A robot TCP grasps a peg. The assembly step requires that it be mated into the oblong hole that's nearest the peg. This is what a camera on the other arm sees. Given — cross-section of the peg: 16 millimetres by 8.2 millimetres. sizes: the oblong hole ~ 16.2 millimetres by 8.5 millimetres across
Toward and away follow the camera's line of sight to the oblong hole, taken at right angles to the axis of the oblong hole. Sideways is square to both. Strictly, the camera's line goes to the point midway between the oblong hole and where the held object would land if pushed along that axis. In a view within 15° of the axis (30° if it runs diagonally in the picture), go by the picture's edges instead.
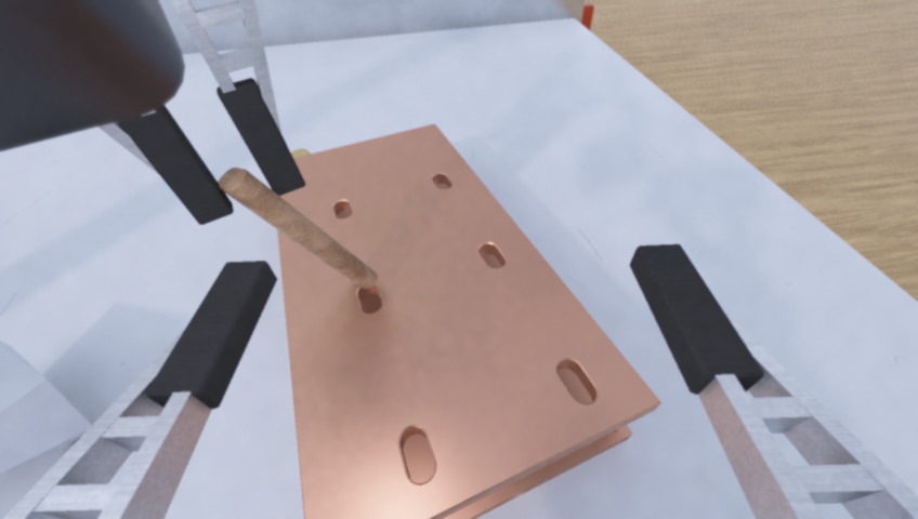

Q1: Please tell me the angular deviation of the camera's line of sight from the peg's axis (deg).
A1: 51°
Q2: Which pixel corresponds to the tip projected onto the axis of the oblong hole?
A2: (366, 291)
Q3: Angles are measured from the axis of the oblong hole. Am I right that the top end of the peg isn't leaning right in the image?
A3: Yes
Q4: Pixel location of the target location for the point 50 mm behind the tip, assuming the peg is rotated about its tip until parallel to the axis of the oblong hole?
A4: (327, 178)
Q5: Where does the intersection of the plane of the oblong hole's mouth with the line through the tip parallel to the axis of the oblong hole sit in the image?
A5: (367, 284)
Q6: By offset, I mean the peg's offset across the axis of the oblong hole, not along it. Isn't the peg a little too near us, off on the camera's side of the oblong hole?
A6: No
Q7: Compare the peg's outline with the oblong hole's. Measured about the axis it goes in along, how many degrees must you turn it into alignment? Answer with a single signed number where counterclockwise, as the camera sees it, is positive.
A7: -32 degrees
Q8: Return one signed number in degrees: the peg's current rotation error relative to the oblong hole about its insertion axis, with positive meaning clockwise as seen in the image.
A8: -32
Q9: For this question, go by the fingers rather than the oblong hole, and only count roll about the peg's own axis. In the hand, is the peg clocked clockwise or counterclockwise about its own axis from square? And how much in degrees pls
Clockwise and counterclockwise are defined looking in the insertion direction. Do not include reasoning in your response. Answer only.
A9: counterclockwise, 23°
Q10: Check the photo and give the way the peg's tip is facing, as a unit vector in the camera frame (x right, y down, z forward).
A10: [0.44, 0.51, 0.74]
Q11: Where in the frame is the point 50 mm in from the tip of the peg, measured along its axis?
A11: (266, 204)
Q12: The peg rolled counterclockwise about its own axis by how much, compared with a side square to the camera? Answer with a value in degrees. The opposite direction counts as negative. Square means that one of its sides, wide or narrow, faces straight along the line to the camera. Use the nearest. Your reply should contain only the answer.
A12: 7
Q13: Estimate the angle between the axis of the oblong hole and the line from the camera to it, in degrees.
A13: 40°
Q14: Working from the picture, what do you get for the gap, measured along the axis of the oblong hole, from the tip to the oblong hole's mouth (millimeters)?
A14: 4.3 mm
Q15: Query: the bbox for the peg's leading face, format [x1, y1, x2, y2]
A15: [352, 267, 378, 289]
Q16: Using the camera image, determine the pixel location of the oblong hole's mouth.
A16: (369, 297)
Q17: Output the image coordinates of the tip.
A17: (364, 277)
